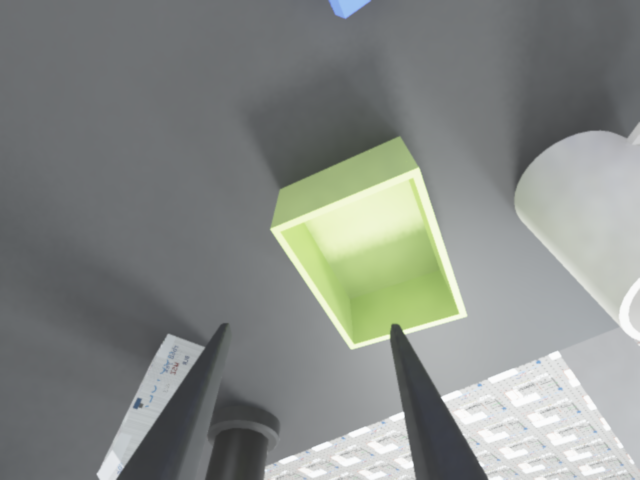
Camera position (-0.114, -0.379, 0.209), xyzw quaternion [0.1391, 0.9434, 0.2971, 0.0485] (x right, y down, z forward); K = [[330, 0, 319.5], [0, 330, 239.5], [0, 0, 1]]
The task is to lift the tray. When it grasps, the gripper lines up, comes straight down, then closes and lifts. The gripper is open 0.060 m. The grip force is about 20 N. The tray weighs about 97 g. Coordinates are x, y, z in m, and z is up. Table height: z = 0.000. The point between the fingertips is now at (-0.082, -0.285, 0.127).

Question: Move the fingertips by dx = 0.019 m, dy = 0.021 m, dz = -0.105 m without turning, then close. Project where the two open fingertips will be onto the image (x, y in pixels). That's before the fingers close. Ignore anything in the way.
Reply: (253, 231) and (341, 231)

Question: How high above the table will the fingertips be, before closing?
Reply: 0.023 m

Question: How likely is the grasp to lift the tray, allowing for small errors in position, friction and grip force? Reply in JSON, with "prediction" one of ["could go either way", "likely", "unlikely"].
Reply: {"prediction": "likely"}
